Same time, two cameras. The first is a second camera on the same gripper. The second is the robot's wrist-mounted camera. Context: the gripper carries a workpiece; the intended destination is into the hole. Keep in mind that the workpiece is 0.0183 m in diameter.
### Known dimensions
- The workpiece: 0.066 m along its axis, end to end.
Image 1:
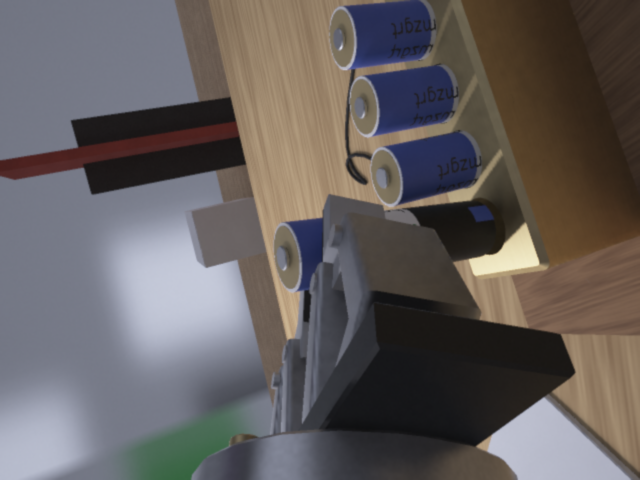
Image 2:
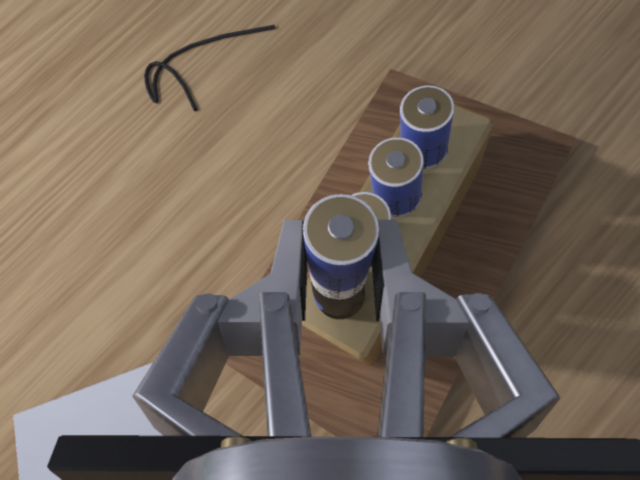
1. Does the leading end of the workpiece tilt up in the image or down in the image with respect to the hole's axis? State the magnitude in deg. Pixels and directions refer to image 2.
1.7° down
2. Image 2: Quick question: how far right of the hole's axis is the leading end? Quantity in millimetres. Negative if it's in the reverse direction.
-0.6
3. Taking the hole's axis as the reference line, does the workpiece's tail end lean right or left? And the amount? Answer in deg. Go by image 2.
8.7° right
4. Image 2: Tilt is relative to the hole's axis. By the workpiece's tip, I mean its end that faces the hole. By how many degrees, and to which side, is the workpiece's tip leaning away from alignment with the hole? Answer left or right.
8.7 degrees, left
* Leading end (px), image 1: (474,228)
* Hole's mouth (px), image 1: (483,226)
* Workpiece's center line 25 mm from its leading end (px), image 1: (410,238)
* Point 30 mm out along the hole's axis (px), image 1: (403,250)
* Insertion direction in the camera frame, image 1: [0.91, -0.24, 0.34]
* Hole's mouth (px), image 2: (340,294)
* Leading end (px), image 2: (337,291)
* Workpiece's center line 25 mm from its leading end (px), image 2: (338,273)
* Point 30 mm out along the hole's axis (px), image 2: (327,275)
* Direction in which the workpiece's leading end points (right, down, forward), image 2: [0.02, 0.34, 0.94]
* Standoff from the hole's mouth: 3.0 mm
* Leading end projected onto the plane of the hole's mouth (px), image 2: (338,293)
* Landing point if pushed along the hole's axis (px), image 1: (481,226)
